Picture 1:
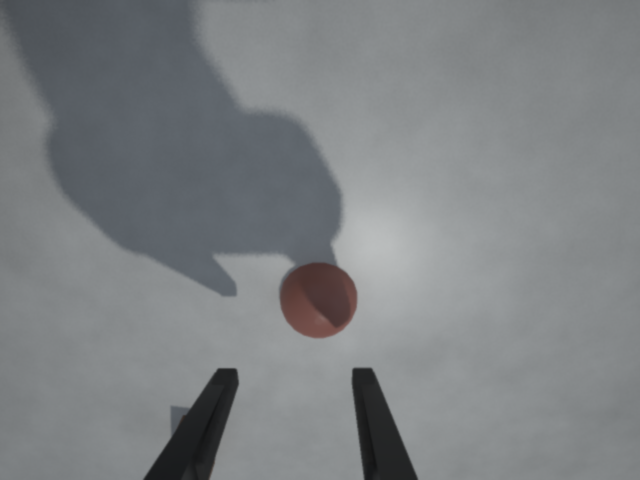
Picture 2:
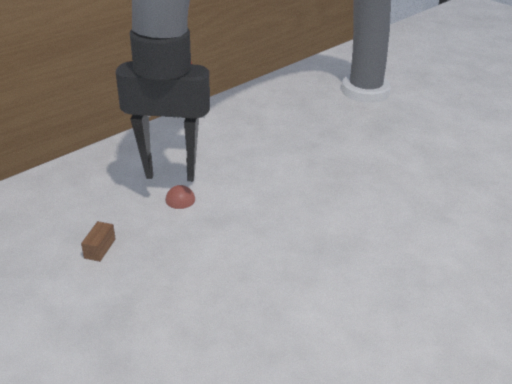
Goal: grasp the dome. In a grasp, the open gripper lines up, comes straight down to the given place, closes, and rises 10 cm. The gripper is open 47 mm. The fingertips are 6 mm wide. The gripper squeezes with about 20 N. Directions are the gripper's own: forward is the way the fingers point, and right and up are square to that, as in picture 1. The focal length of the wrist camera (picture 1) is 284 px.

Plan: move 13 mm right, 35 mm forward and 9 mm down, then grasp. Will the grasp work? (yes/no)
no
